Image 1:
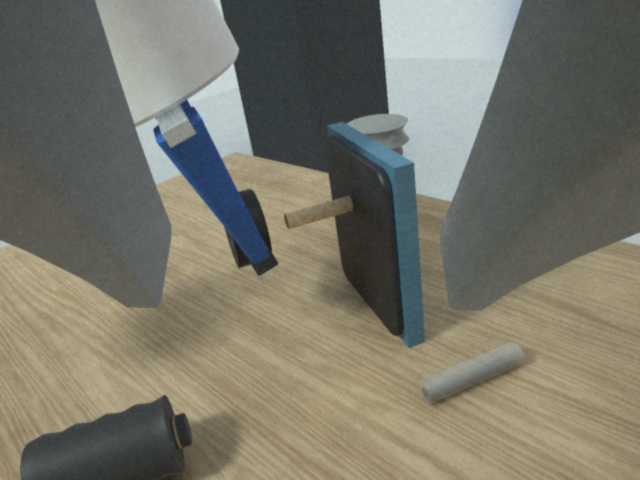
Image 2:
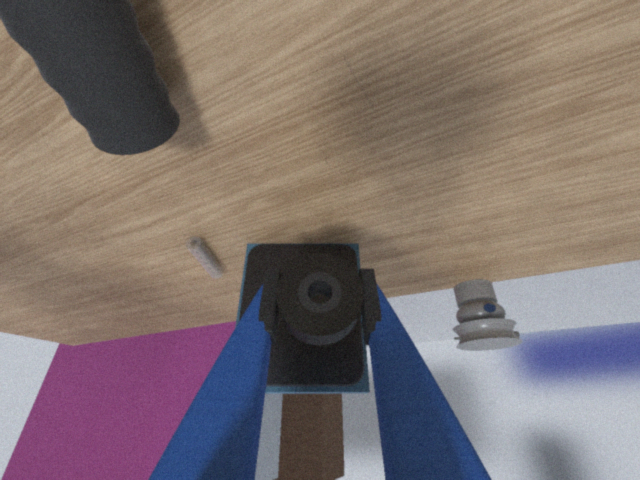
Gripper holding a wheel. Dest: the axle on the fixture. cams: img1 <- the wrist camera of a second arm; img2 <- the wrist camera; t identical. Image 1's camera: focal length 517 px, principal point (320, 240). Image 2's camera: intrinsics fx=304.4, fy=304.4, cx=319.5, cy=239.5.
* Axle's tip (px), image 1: (286, 221)
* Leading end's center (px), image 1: (261, 223)
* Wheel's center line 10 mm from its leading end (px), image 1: (241, 229)
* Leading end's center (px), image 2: (320, 305)
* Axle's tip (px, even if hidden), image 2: (309, 312)
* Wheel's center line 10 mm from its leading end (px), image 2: (320, 297)
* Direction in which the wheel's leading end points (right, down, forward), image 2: [0.00, 0.52, 0.86]
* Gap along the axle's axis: 12 mm
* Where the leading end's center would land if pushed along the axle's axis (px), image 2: (320, 313)
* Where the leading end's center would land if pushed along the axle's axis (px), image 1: (283, 217)
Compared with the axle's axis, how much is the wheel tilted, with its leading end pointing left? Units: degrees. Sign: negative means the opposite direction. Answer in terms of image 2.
0.0
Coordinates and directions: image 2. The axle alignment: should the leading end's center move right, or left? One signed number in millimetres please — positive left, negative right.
5
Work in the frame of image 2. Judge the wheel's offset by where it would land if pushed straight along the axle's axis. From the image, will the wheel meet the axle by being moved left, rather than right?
Yes
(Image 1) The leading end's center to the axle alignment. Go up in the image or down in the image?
Down
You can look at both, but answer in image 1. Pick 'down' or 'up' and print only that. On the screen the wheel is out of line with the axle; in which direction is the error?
up
